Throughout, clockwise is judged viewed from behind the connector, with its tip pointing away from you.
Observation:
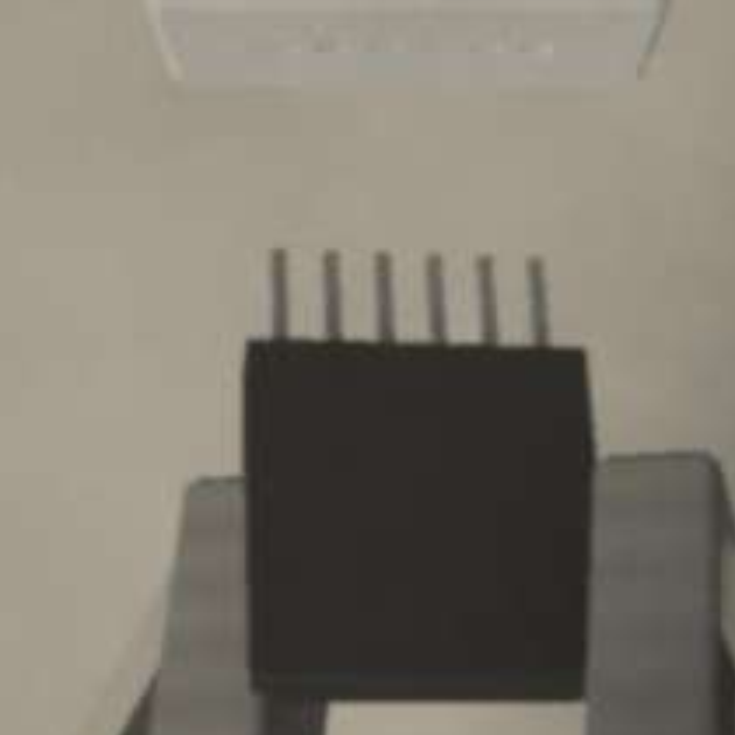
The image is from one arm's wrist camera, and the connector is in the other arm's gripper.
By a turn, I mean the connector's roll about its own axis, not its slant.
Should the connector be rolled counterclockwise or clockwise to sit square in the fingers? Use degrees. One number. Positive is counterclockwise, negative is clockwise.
24.2
